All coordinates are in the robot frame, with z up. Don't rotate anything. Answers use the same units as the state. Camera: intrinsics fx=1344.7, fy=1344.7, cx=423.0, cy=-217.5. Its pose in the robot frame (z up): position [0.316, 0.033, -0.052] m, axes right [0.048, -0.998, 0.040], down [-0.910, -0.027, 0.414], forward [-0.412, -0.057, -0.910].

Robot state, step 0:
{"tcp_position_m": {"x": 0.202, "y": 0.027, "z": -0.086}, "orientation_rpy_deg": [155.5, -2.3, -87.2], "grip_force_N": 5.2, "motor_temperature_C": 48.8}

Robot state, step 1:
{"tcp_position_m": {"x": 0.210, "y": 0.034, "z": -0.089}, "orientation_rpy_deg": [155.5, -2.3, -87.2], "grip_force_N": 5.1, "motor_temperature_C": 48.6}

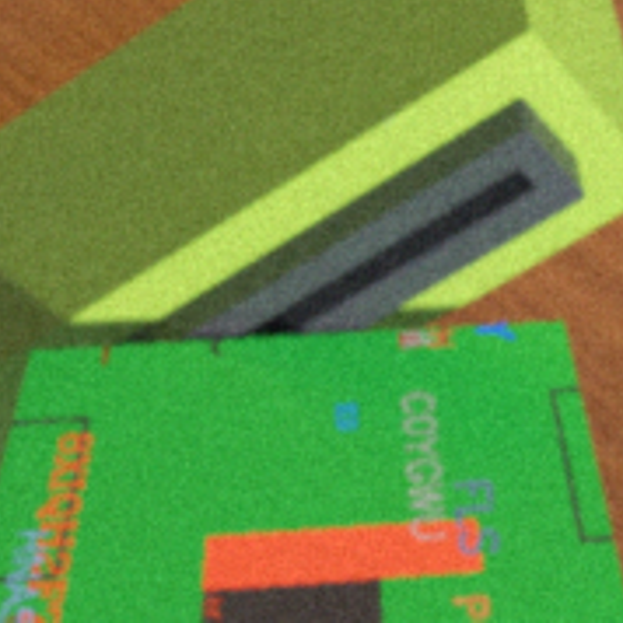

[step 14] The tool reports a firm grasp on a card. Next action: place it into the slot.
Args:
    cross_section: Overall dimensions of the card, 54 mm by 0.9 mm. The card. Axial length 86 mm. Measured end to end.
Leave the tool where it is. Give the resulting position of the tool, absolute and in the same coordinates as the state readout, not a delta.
{"x": 0.210, "y": 0.034, "z": -0.089}

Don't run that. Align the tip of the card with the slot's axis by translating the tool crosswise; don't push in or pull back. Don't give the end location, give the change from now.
{"x": 0.002, "y": 0.000, "z": 0.000}

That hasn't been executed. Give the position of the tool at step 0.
{"x": 0.202, "y": 0.027, "z": -0.086}
